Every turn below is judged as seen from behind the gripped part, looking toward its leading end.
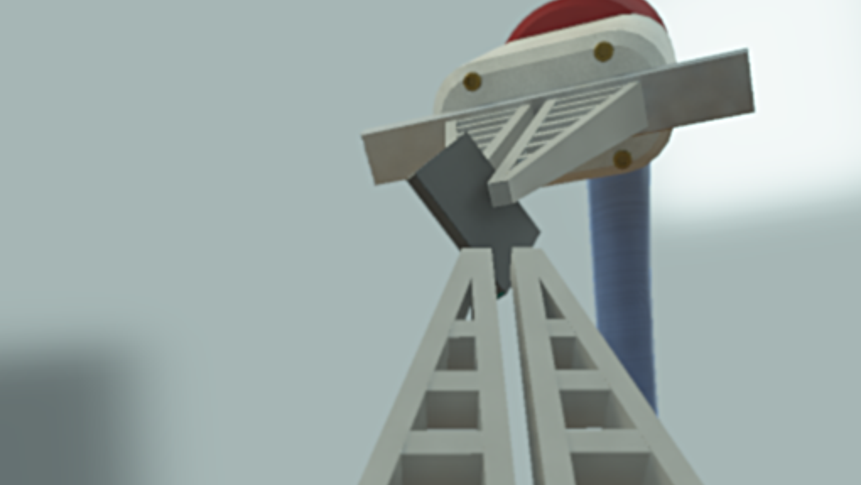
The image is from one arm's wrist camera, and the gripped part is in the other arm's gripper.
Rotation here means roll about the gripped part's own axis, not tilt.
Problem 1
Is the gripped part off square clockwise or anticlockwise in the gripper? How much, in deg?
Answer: clockwise, 24°
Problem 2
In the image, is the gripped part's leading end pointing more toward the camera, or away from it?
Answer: toward
